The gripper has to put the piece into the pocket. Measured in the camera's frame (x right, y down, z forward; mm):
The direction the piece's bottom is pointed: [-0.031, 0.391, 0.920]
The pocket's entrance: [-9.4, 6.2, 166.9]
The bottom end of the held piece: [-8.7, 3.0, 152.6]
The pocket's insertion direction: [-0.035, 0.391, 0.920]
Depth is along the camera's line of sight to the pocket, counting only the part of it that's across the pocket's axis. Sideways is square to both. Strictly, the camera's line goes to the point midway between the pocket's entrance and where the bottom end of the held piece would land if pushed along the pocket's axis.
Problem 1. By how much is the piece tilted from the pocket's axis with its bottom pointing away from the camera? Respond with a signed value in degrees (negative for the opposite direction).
0
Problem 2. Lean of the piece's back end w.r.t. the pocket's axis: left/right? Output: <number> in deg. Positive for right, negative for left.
0
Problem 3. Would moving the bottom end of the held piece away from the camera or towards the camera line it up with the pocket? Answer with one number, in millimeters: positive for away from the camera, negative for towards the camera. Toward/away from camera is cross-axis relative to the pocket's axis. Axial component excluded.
3
